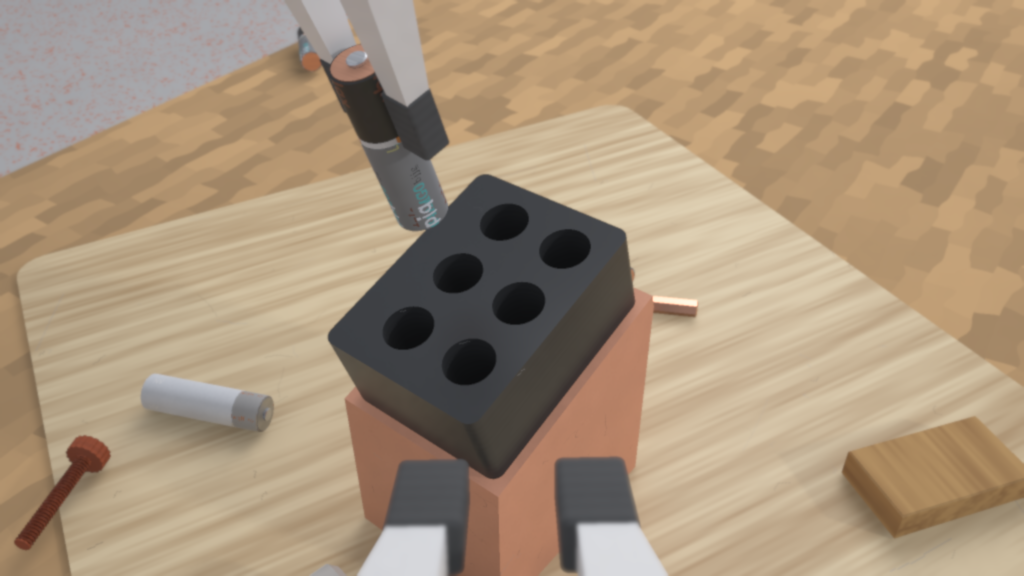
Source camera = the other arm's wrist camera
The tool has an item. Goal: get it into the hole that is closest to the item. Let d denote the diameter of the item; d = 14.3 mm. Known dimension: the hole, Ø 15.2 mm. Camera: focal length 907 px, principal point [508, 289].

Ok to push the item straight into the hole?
No. Move the item 3 mm right and 1 mm farther from the camera. Then slide it straight in.
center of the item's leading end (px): [422, 212]
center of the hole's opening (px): [458, 273]
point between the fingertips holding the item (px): [395, 127]
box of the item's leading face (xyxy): [396, 192, 448, 232]
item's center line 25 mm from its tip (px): [392, 143]
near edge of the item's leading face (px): [429, 229]
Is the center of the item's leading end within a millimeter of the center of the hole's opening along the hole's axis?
no
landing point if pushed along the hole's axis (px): [448, 279]
